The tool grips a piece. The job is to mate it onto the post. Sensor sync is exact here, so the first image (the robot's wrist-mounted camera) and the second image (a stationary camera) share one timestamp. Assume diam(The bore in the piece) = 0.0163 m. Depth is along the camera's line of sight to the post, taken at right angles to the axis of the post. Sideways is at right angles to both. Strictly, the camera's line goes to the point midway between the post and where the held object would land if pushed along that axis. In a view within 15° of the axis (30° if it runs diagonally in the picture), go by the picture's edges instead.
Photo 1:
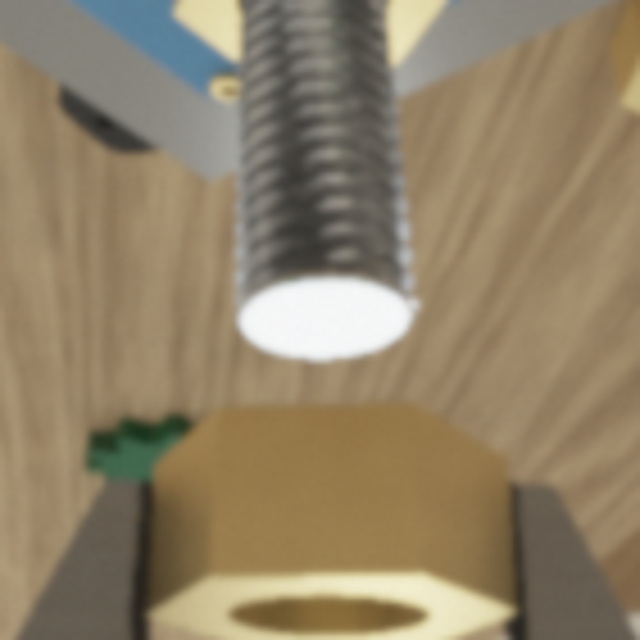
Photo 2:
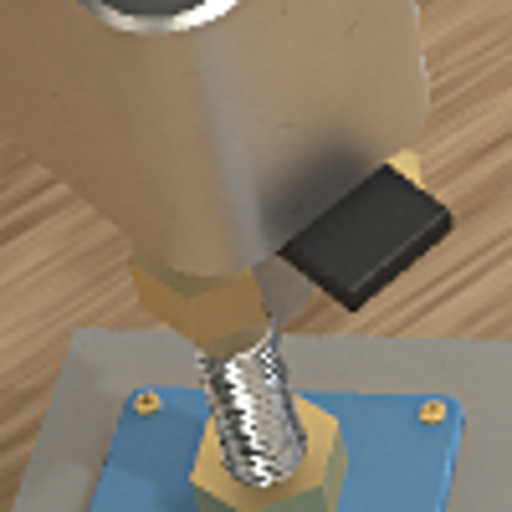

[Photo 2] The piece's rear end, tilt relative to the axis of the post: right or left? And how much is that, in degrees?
right, 1 degree
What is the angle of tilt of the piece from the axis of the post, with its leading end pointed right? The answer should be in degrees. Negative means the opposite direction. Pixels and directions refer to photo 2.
-1
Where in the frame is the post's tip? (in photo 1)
(325, 321)
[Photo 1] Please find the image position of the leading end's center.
(329, 460)
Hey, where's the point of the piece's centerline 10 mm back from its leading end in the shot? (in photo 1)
(329, 574)
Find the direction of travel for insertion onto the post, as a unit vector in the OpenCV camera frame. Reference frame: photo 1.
[-0.05, -0.79, 0.61]
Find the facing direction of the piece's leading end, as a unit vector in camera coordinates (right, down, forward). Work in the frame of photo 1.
[-0.01, -0.79, 0.61]
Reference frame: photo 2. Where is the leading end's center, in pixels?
(220, 280)
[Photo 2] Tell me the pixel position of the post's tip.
(232, 326)
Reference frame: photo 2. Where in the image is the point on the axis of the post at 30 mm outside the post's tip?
(203, 218)
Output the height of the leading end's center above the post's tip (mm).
13.1 mm
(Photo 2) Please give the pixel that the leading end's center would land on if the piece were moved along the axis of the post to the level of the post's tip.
(232, 326)
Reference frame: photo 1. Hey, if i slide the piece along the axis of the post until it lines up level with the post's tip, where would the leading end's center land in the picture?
(324, 321)
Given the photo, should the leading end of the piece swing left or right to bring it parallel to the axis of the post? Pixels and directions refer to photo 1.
left
